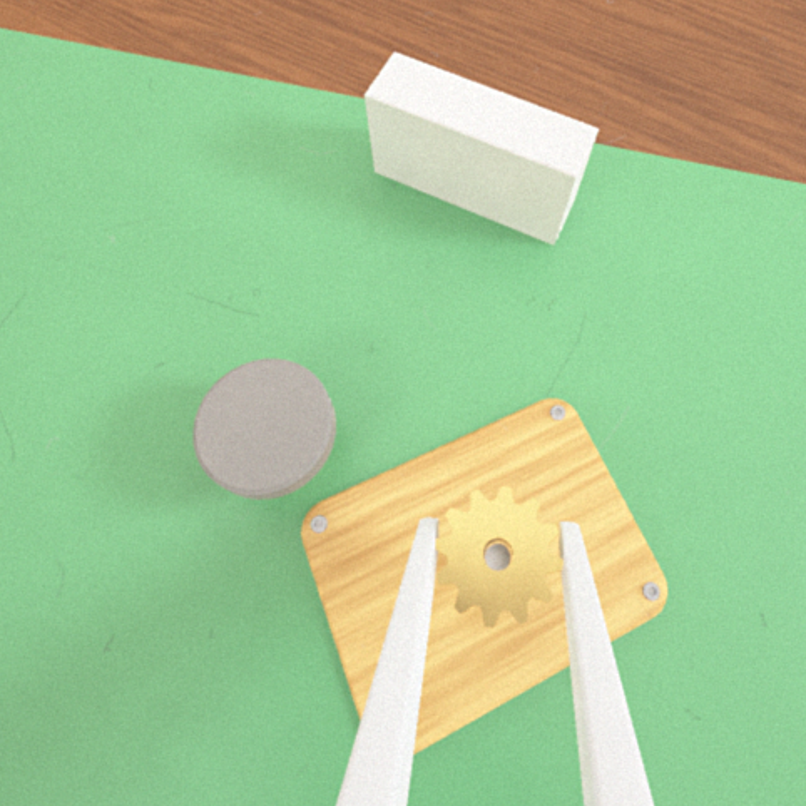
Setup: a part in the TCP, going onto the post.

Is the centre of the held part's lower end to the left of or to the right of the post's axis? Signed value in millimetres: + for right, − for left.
0.0
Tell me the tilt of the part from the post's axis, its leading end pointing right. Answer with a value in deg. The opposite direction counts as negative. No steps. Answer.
+6
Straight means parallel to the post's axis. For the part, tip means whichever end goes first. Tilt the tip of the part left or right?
Left
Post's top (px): x=498, y=557
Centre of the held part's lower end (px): x=498, y=556
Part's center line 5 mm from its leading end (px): x=498, y=555
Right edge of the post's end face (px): x=510, y=557
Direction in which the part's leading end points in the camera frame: [0.05, 0.46, 0.89]
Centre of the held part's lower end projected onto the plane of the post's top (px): x=498, y=557
